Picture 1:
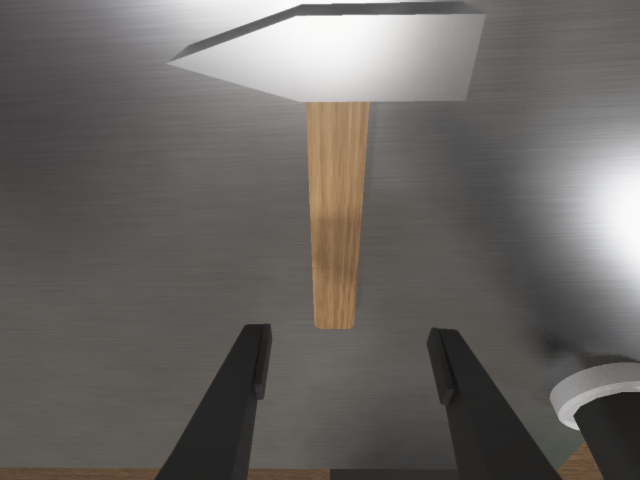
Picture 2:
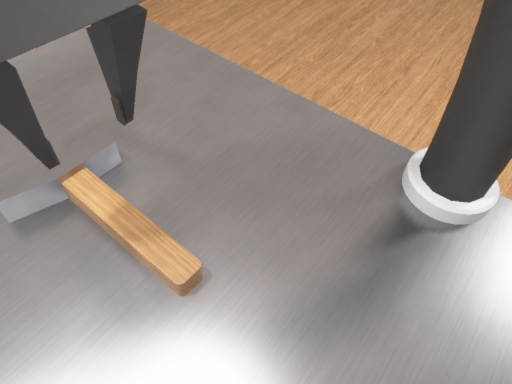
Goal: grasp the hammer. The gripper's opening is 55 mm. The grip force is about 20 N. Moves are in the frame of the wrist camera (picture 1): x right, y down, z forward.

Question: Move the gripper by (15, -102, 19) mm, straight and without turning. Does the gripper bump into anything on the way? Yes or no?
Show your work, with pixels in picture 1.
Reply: Path of the gripper's tip: (349, 332) to (382, 67)
Height above the table: 100 mm to 21 mm
After 93 mm, a finger hits the hammer at (456, 84).
Answer: Yes

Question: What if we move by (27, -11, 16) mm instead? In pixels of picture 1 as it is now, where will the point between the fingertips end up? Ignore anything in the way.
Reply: (414, 295)

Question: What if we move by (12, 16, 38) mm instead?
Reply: (370, 346)

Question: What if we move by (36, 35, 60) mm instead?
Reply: (410, 371)
